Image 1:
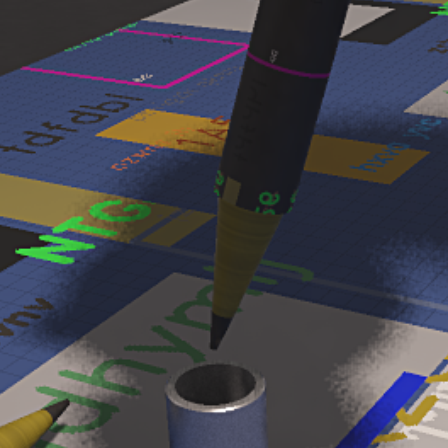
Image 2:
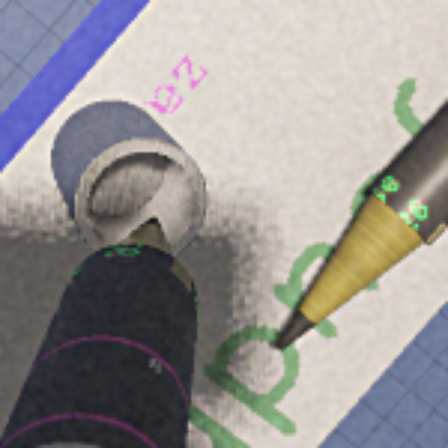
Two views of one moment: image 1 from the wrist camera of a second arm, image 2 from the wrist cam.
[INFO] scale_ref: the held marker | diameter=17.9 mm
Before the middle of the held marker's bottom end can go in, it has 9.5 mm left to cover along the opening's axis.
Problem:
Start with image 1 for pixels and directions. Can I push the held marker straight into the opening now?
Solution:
Not yet. Tilt the held marker's tail end 16.4° left, pivoting on its leading end. Then guide it straight in.
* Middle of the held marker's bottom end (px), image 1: [213, 348]
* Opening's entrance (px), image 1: [215, 384]
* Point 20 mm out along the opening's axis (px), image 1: [210, 307]
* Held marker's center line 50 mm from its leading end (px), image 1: [267, 144]
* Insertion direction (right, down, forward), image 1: [0.03, 0.89, 0.45]
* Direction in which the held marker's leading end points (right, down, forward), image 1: [-0.25, 0.88, 0.40]
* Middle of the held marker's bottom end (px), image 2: [153, 221]
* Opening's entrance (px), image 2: [142, 204]
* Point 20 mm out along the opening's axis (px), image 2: [168, 242]
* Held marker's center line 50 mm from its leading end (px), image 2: [121, 345]
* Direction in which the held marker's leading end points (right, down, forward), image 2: [0.00, -0.26, 0.97]
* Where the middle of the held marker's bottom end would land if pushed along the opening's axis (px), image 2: [141, 204]
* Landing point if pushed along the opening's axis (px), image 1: [215, 384]
